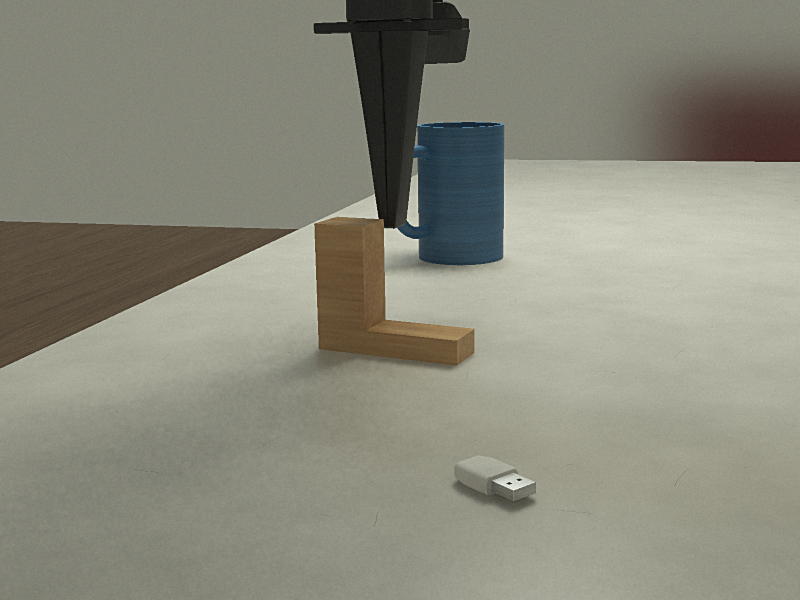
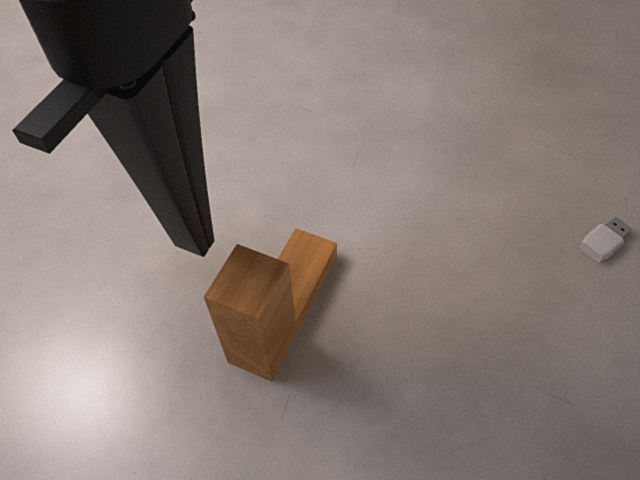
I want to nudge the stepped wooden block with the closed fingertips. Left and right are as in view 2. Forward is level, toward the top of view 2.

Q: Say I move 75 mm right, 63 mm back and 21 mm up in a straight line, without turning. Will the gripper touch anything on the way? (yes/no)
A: yes
